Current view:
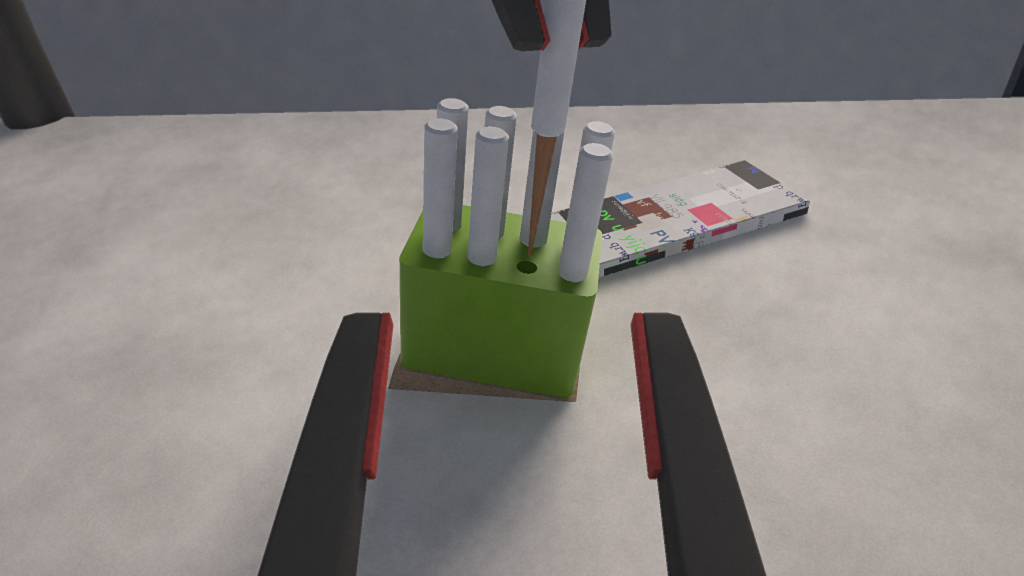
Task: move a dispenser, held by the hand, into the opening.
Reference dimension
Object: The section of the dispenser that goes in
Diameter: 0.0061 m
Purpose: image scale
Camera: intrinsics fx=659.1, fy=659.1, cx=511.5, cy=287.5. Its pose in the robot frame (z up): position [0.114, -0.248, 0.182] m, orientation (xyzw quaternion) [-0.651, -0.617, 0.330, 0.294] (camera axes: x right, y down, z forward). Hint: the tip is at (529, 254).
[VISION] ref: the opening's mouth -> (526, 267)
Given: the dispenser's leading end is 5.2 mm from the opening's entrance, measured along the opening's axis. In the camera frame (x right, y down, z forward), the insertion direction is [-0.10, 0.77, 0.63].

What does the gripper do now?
It's lined up and straight, so push it straight in.
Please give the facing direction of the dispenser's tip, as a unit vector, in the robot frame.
[-0.03, -0.17, -0.99]
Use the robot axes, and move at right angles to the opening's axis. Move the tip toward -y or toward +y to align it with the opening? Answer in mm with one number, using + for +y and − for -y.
-0.3
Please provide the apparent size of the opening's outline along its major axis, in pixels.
21 px
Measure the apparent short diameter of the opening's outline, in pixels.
13 px
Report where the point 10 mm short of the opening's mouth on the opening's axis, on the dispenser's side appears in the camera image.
(530, 243)
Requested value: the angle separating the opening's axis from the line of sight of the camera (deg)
53°
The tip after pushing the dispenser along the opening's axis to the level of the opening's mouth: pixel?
(527, 267)
